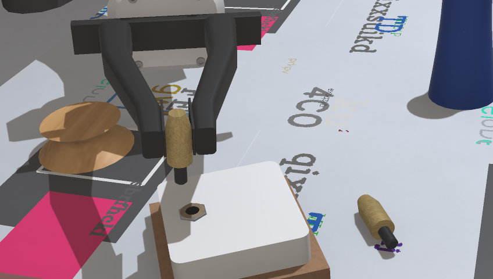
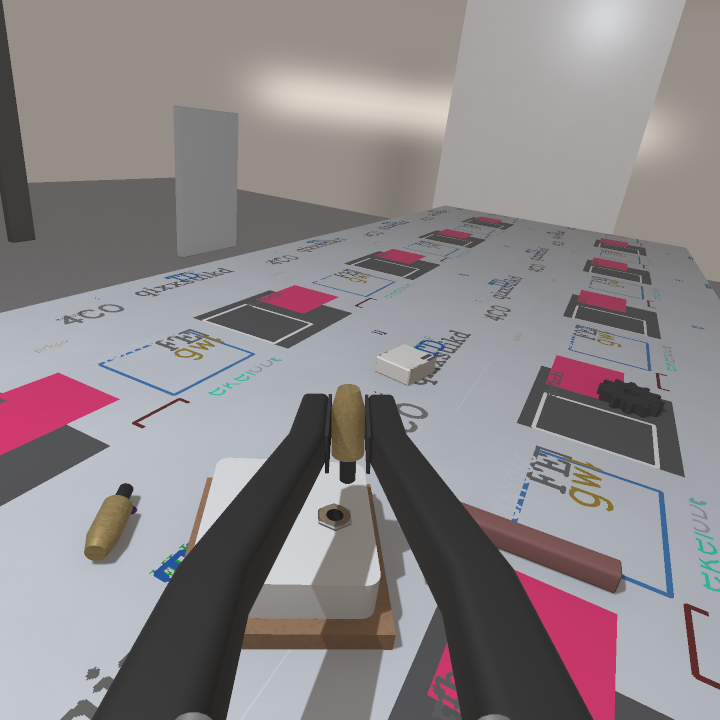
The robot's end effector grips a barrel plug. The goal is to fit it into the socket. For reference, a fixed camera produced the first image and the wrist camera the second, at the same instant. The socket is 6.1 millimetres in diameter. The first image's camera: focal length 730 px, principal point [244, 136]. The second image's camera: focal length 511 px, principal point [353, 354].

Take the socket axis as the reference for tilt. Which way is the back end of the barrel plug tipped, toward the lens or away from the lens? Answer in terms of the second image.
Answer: Away from the lens
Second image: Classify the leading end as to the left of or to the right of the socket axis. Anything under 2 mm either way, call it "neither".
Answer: Right
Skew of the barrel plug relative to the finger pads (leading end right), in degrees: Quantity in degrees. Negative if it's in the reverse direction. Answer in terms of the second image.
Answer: 0
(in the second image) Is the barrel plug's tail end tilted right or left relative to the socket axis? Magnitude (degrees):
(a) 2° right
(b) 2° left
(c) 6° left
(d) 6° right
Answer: c
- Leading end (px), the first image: [181, 182]
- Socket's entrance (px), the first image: [192, 210]
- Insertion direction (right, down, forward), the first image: [0.10, 0.86, 0.51]
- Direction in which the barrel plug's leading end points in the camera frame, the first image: [0.00, 0.85, 0.53]
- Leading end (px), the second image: [347, 480]
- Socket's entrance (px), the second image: [334, 515]
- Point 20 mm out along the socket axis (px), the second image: [340, 468]
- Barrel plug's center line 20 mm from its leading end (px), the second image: [348, 428]
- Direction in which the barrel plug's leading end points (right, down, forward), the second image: [-0.02, 0.93, 0.37]
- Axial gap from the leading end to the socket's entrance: 15.4 mm
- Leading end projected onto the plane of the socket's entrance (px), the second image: [342, 516]
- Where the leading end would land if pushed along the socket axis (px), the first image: [186, 211]
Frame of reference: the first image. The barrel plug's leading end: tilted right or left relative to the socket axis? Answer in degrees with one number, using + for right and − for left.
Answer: -5
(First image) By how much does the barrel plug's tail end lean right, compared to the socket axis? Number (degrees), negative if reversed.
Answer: 5
